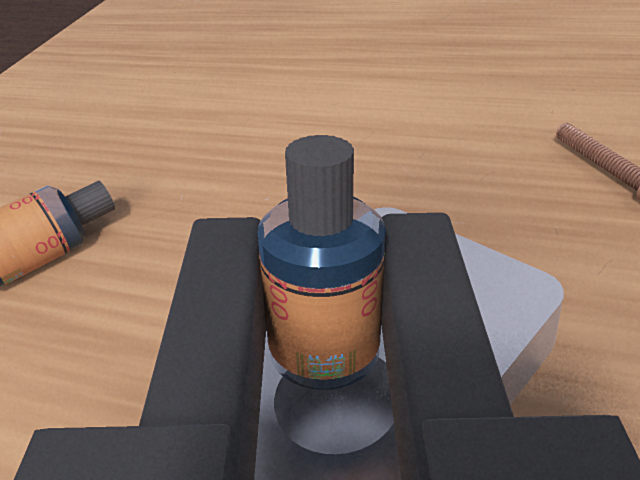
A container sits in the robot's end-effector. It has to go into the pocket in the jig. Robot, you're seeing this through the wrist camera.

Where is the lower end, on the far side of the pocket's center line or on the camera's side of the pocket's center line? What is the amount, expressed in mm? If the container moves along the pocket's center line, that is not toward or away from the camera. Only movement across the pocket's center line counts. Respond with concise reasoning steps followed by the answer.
Lower end at [324, 354], pocket at [337, 396]
Gap along the axis ≈ 11.8 mm
Pushed straight in, it lands at [331, 392]
Its miss has a component of 4.9 px away from the camera
Scale that way ≈ 4.18 px/mm
Offset = 4.9 / 4.18 = 1.2 mm
Answer: 1.2 mm to the far side
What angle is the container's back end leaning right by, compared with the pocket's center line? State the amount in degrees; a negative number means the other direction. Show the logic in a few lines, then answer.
Lower end at [324, 354]
30 mm back along its center line: [321, 221]
If it were straight, that would be at [303, 232]
The difference has a component of 19.8 px right
At about 6.31 px/mm, that's 19.8 / 6.31 = 3.1 mm
Its back end leans asin(3.1 / 30) = 6° that way, so its lower end points left
Answer: +6
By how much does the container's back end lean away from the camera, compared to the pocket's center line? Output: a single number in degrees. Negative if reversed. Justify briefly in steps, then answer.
Lower end at [324, 354]
30 mm back along its center line: [321, 221]
If it were straight, that would be at [303, 232]
The difference has a component of 9.0 px away from the camera
At about 3.98 px/mm, that's 9.0 / 3.98 = 2.3 mm
Its back end leans asin(2.3 / 30) = 4° that way, so its lower end points towards the camera
Answer: +4
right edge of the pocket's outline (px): [399, 385]
